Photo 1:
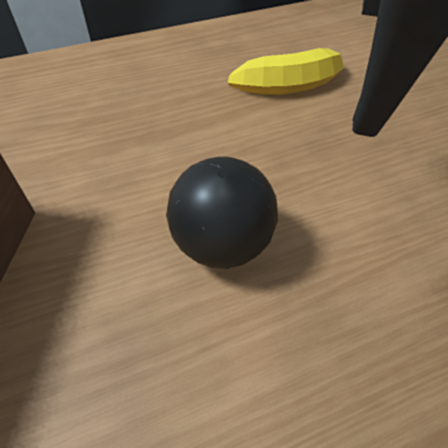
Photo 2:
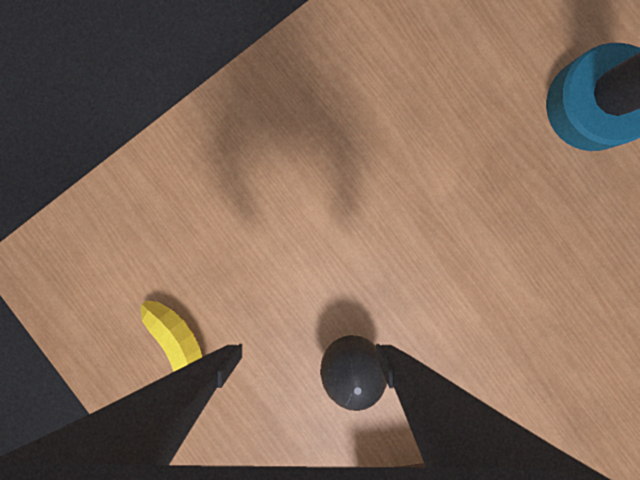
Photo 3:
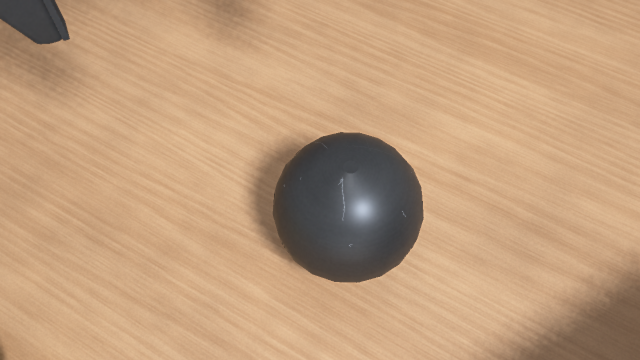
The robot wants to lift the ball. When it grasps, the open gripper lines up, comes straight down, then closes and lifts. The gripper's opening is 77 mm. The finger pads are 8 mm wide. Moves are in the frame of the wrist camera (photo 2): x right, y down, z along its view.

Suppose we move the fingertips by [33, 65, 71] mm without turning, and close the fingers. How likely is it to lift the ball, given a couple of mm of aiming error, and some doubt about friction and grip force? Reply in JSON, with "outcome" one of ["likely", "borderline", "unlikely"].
{"outcome": "borderline"}
